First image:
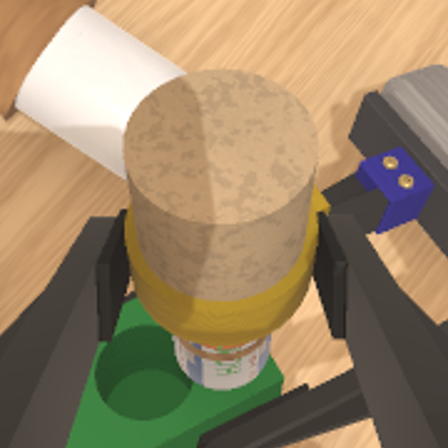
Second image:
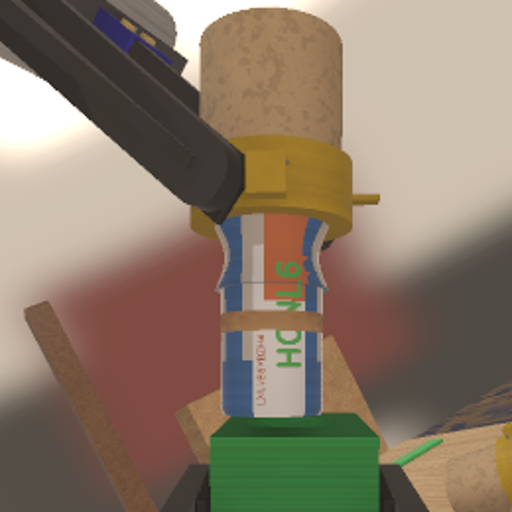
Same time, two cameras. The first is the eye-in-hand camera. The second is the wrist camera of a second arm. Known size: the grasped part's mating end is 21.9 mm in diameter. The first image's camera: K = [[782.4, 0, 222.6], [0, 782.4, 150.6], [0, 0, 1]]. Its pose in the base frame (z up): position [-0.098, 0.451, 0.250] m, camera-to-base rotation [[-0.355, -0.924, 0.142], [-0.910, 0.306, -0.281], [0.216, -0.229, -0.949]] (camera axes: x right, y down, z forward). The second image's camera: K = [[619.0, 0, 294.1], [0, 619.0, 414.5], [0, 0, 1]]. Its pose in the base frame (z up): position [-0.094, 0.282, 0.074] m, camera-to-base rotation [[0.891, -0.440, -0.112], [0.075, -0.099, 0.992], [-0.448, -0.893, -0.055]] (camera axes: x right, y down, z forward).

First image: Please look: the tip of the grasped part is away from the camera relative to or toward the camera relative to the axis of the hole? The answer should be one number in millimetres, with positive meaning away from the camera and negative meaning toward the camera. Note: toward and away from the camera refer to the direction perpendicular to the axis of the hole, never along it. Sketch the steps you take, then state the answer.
The first image: tip at [222, 344], hole at [145, 370]
The second image: tip at [272, 414], hole at [291, 421]
Let g be the gap along the axis, d the offset away from the first image's camera, and s the offset to the right in the first image
s ≈ 17.7 mm
In the first image it looks 3.2 mm out along the axis: 0.39 g + 0.91 d - 0.11 s = 3.2
In the second image it looks 1.6 mm out along the axis: 0.99 g - 0.05 d - 0.1 s = 1.6
Solving: g = 3.6 mm, d = 4.1 mm
Answer: 4.1
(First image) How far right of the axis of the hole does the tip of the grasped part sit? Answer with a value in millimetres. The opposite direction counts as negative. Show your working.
Tip at [222, 344], hole at [145, 370]
Gap along the axis ≈ 3.6 mm
Pushed straight in, it lands at [221, 351]
Its miss has a component of 76.8 px right
Scale that way ≈ 4.33 px/mm
Offset = 76.8 / 4.33 = 17.7 mm
Answer: 17.7
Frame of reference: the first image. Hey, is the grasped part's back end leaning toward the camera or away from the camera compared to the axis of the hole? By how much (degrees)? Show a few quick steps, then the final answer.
If it were straight, the grasped part would be seen about 24° from end-on
It's seen about 23° from end-on
Its back end leans 24 - 23 = 1° toward the camera, so its tip points away from the camera
Answer: Toward, 1°
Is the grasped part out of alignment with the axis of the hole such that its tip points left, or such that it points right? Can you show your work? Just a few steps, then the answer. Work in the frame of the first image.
Tip at [222, 344]
50 mm back along its center line: [221, 231]
If it were straight, that would be at [231, 226]
The difference has a component of 10.3 px left
At about 5.57 px/mm, that's 10.3 / 5.57 = 1.8 mm
Its back end leans asin(1.8 / 50) = 2° that way, so its tip points right
Answer: Right
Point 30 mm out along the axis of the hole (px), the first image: [138, 310]
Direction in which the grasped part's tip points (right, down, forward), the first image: [0.00, 0.60, 0.80]
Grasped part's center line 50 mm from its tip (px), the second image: [271, 178]
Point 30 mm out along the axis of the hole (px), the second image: [291, 298]
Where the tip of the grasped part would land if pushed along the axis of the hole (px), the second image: [272, 430]
